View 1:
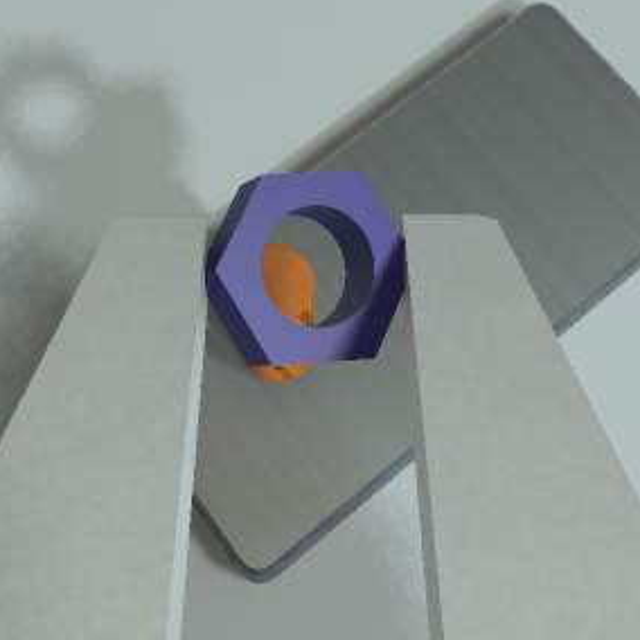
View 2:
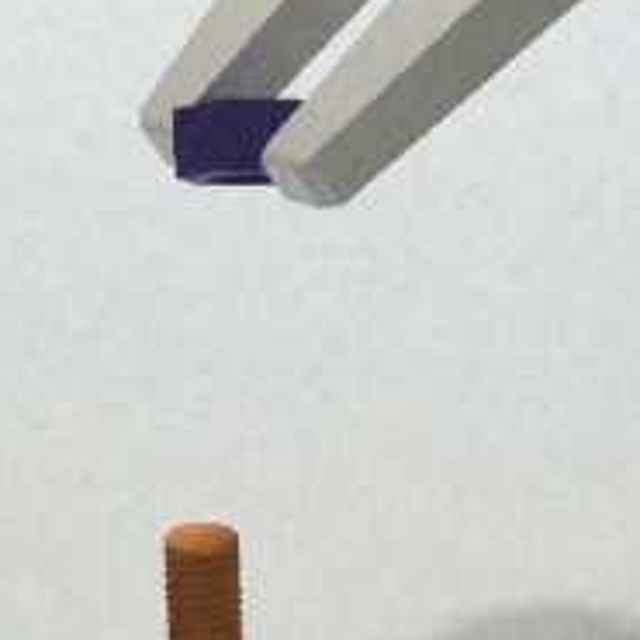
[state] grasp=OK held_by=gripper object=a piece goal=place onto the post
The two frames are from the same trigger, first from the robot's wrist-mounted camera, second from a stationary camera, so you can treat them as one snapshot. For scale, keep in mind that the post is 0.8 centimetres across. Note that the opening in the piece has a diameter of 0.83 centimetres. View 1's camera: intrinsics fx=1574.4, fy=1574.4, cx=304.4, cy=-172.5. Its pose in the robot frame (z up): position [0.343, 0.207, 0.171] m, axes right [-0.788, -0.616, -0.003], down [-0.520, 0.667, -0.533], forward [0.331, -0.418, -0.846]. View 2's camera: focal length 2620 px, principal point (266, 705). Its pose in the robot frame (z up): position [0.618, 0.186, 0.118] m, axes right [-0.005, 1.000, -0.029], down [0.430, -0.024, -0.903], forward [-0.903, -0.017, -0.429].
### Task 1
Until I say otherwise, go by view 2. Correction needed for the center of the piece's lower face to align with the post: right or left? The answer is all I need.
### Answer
left

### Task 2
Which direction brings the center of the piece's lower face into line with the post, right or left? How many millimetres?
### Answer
6 mm left
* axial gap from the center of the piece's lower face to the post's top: 34 mm

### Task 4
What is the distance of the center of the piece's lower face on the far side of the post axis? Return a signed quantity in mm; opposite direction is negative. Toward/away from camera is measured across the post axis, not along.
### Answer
7
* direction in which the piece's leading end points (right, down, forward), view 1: [-0.28, 0.33, 0.90]
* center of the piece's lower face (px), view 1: (291, 272)
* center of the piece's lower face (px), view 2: (249, 178)

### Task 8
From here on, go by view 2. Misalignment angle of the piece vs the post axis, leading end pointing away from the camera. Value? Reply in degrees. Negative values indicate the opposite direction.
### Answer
-21
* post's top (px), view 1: (273, 283)
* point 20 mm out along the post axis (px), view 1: (268, 215)
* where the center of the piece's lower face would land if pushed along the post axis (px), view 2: (259, 507)
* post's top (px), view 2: (200, 535)
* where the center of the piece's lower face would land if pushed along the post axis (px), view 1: (295, 382)
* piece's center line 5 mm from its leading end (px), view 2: (247, 127)
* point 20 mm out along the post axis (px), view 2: (192, 345)

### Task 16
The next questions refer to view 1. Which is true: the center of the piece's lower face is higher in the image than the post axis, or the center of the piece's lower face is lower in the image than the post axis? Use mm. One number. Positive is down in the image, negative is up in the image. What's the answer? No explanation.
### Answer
9
